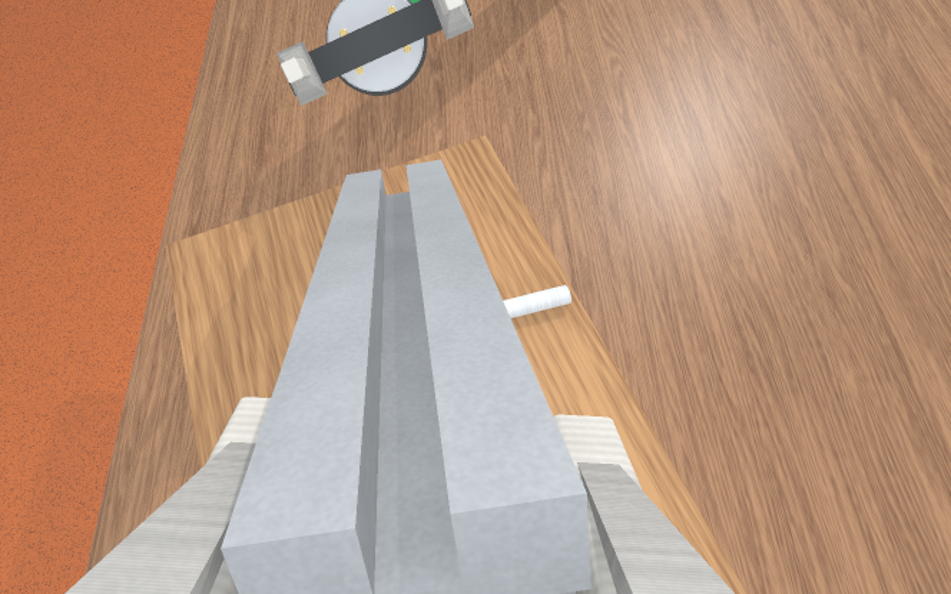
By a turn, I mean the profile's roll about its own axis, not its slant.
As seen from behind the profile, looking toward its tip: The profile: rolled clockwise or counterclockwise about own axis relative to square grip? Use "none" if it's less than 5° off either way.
counterclockwise

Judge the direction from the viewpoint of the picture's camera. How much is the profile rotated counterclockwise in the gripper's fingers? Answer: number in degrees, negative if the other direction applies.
11

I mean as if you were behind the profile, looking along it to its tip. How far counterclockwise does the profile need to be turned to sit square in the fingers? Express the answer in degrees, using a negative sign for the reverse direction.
-11
